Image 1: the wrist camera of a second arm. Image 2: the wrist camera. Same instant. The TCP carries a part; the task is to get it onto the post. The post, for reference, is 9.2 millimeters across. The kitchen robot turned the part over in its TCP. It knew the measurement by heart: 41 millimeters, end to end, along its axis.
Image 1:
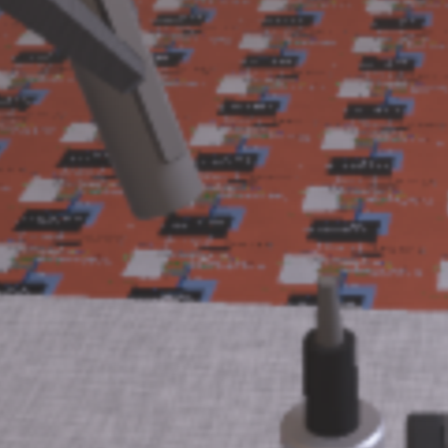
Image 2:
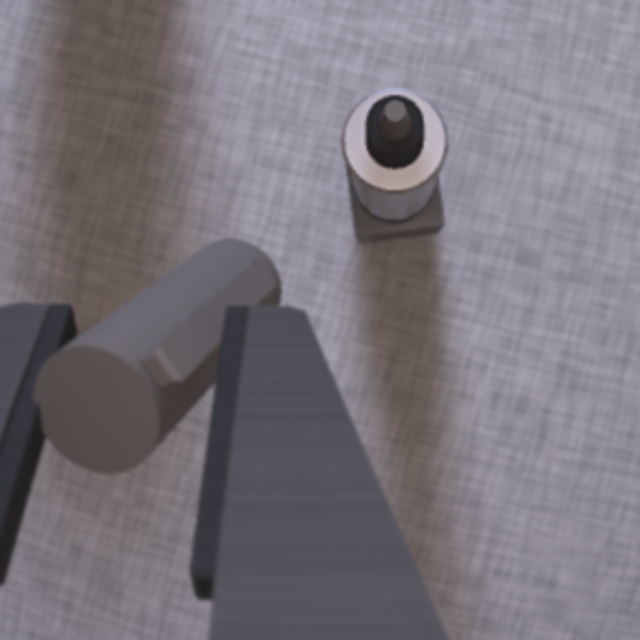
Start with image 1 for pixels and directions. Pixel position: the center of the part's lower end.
(168,203)

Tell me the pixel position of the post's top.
(327,281)

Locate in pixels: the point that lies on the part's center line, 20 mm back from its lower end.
(123,91)

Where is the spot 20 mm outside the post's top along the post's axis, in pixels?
(323,163)

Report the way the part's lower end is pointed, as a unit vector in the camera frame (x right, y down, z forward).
[0.33, 0.90, 0.29]

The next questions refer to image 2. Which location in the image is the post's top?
(395,110)

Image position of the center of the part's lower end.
(234,286)

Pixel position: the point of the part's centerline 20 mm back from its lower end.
(177,337)

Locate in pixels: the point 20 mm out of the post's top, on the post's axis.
(395,78)

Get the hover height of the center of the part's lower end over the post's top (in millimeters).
5.8 mm

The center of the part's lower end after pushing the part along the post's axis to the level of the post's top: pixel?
(241,286)

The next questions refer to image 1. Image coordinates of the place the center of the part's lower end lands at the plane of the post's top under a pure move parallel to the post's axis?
(171,235)

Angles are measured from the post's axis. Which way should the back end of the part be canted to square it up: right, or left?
It should be canted right.

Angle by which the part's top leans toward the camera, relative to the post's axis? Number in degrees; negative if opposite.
-8.5

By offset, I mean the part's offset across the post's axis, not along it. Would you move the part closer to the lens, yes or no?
Yes
